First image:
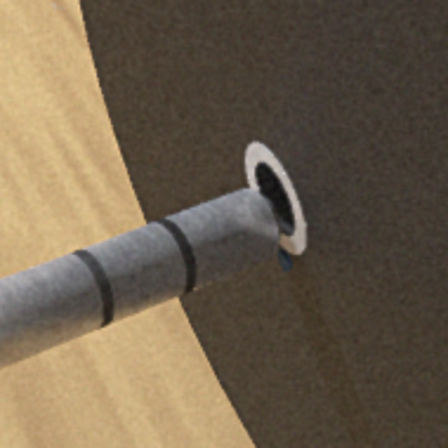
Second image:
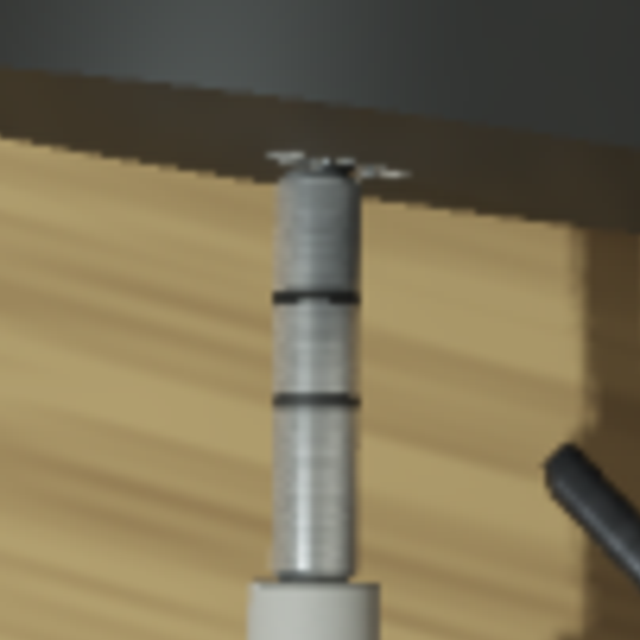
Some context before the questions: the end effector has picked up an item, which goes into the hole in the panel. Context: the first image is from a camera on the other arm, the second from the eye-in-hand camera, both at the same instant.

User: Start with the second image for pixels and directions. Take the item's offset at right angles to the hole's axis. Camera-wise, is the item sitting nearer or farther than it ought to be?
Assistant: farther

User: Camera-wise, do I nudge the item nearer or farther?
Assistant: nearer

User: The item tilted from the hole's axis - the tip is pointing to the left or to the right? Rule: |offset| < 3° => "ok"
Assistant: Left

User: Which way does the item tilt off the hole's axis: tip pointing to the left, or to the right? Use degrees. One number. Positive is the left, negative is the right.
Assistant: 8

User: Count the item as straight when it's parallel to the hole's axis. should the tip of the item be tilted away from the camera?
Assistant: no

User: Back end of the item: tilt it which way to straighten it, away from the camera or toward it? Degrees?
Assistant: Away from the camera, 9°

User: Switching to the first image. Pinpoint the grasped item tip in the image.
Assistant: [265, 220]

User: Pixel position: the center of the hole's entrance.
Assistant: [275, 198]

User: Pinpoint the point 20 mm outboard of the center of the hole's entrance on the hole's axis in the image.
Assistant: [48, 297]

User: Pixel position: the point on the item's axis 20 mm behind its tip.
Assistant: [52, 303]

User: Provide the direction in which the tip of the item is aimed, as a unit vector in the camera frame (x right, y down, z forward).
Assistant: [0.72, -0.26, 0.64]

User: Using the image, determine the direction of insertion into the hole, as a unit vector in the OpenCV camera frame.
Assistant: [0.81, -0.35, 0.47]

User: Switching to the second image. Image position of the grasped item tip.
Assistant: [317, 173]

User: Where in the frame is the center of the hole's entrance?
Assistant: [338, 166]

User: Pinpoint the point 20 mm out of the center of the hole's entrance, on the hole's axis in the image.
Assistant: [297, 438]

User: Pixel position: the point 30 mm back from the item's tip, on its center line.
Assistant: [314, 583]

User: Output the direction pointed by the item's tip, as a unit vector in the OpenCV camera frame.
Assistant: [0.02, -0.99, 0.11]

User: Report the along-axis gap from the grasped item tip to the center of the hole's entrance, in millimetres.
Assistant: 0.6 mm

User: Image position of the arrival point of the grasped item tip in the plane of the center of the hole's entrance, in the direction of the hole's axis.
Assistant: [318, 165]

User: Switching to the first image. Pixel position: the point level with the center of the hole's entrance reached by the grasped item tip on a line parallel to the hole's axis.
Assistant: [272, 217]
